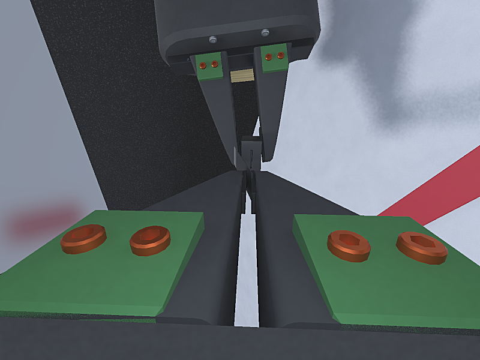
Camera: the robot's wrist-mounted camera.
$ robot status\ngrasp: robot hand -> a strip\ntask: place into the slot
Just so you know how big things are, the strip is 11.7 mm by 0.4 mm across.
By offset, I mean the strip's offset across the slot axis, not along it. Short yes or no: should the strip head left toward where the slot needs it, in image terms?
No
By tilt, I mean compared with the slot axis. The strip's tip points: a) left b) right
a
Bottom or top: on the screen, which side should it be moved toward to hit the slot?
bottom
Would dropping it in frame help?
Yes
